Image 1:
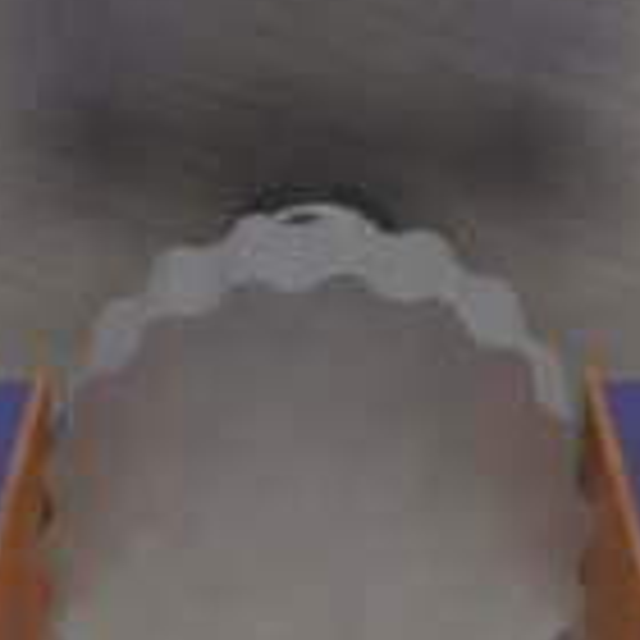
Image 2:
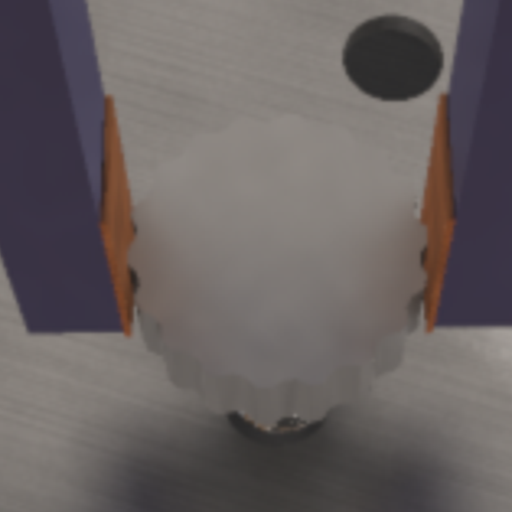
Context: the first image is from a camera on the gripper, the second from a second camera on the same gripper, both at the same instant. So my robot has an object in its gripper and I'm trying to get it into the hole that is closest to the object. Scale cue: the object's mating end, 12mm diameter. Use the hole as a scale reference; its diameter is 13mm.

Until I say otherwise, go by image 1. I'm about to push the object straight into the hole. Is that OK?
Yes. It's lined up and straight, so guide it straight in.
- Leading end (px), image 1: (315, 285)
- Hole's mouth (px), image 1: (311, 272)
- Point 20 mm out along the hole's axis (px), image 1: (310, 388)
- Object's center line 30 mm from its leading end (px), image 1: (315, 478)
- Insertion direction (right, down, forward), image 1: [0.01, -0.31, 0.95]
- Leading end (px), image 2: (279, 385)
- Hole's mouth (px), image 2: (277, 392)
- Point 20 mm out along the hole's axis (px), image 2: (276, 326)
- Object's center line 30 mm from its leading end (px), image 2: (278, 277)
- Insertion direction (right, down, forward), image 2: [-0.04, 0.44, 0.90]
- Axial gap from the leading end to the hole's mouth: 2.5 mm
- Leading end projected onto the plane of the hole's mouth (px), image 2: (280, 393)
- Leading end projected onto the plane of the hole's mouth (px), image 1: (315, 272)
